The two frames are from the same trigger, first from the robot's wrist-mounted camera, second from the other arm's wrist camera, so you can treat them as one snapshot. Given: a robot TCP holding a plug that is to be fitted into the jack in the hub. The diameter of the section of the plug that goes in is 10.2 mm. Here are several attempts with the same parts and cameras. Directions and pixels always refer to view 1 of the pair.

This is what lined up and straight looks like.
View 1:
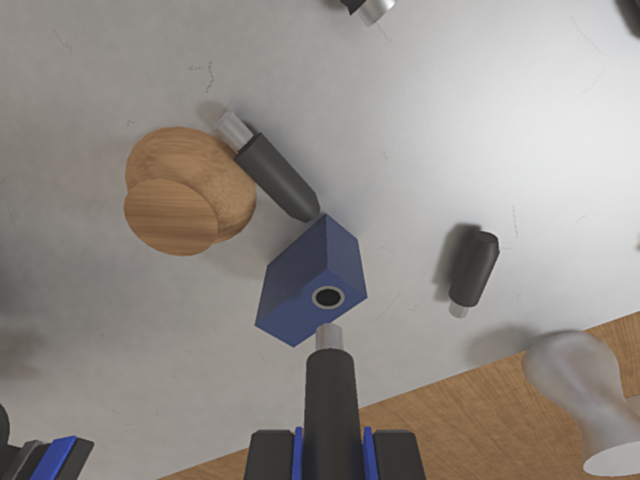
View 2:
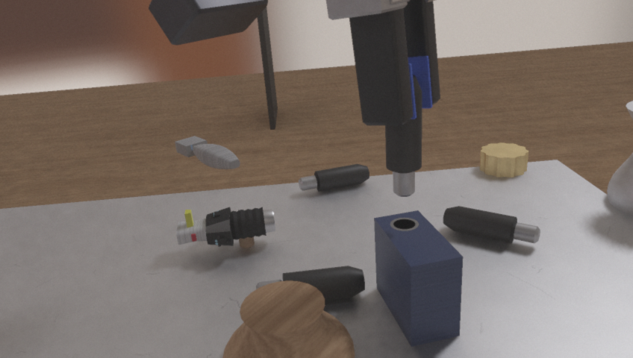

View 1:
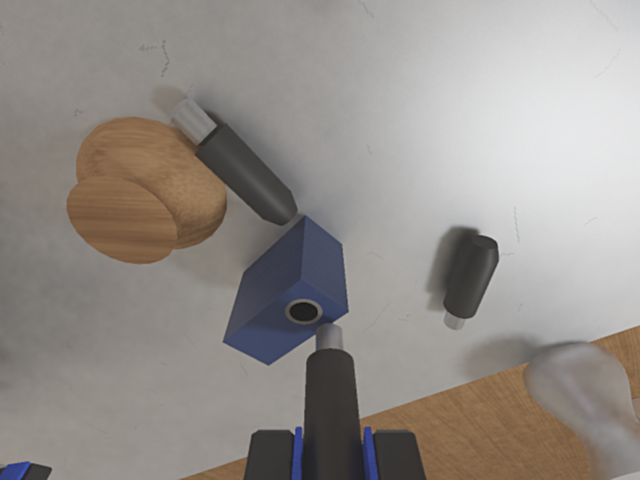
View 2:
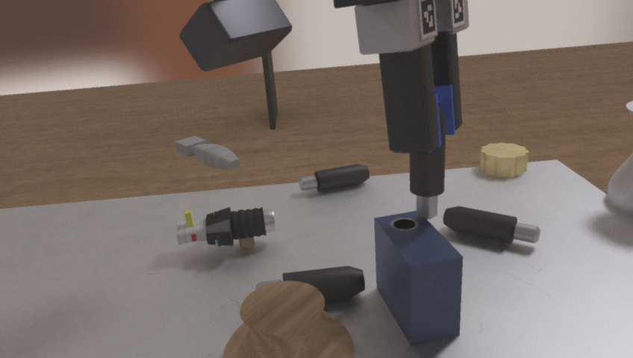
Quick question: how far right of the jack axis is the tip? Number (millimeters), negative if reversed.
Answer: 9.5
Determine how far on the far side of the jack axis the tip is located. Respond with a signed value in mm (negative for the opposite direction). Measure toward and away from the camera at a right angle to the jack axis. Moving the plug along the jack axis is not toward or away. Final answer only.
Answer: 7.4
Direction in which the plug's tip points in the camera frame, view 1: [0.00, -0.58, 0.81]
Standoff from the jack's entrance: 1.7 mm

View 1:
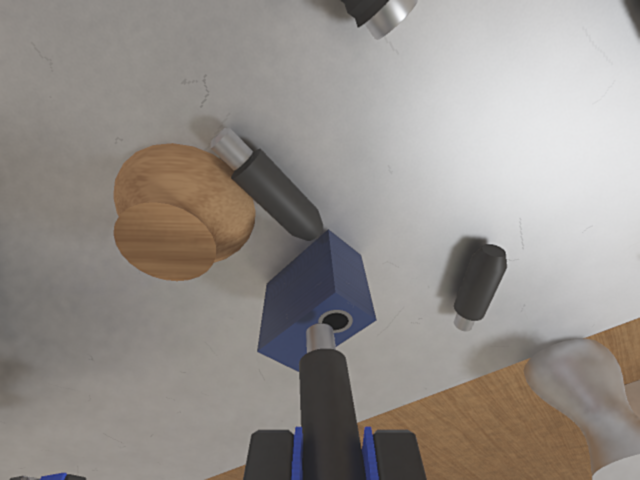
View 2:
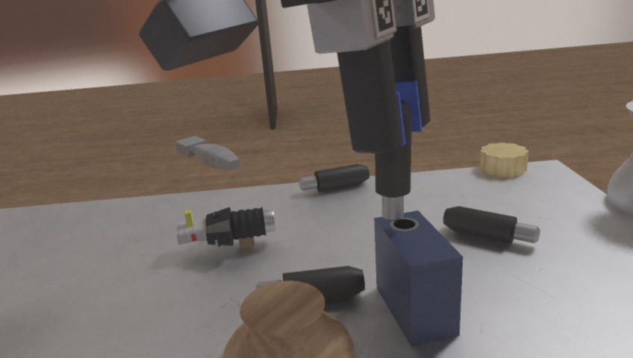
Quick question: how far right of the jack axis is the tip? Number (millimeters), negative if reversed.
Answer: -6.4
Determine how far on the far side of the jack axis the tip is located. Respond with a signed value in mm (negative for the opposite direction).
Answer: -3.3
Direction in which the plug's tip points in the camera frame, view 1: [-0.08, -0.58, 0.81]
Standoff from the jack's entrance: 5.8 mm

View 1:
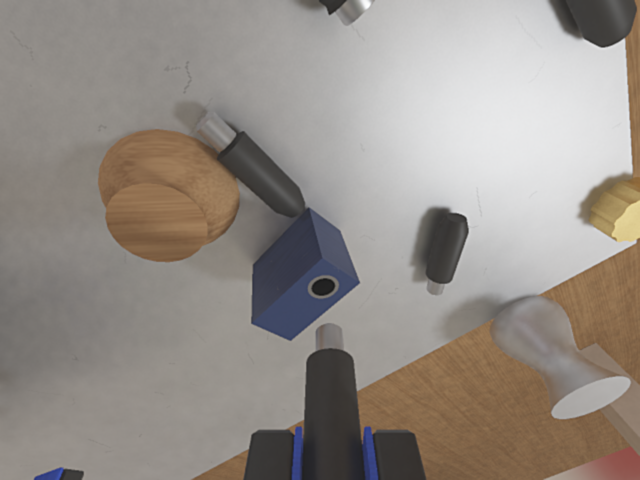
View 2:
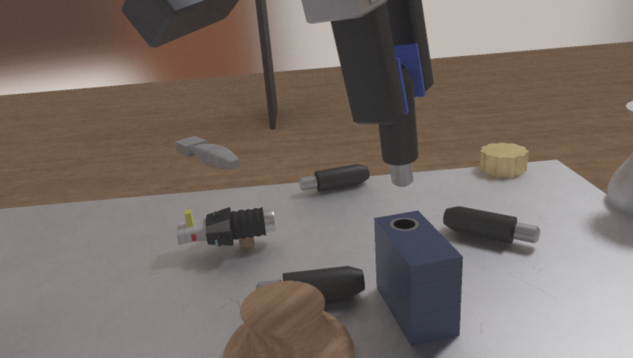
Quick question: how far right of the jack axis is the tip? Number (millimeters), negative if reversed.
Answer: -1.6
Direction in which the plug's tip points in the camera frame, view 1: [0.00, -0.58, 0.81]
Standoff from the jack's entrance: 22.3 mm

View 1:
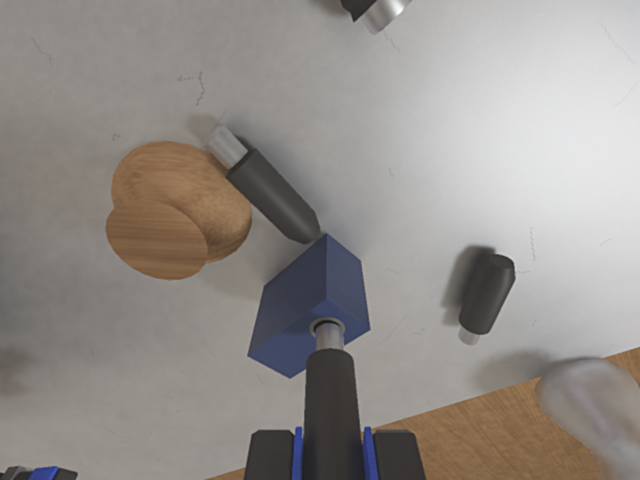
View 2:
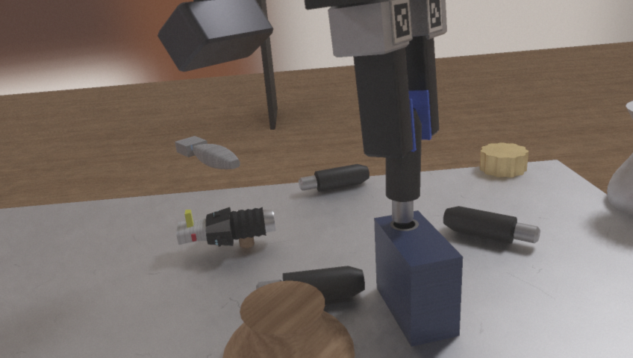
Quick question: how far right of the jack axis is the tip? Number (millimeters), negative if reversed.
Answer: 0.7
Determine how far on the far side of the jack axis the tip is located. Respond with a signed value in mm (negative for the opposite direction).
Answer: -1.2
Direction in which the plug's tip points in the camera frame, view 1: [0.00, -0.58, 0.81]
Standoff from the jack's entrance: 1.0 mm

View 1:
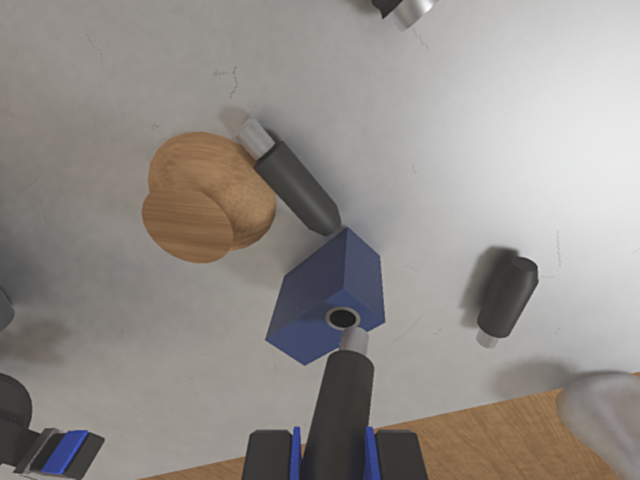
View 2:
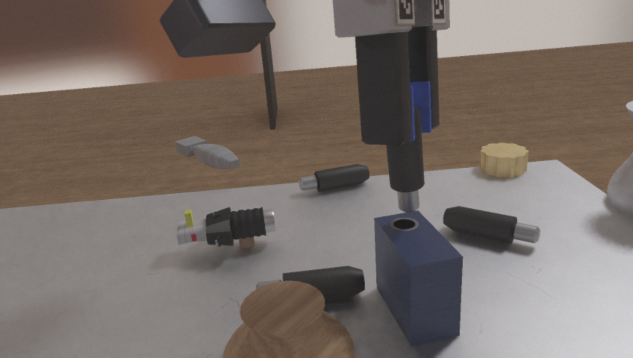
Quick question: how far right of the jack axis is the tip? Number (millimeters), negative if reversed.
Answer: 5.3
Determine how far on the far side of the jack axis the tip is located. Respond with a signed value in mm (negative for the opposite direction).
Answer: 0.3
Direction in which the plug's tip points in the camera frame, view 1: [0.23, -0.55, 0.80]
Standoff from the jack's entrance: 6.0 mm
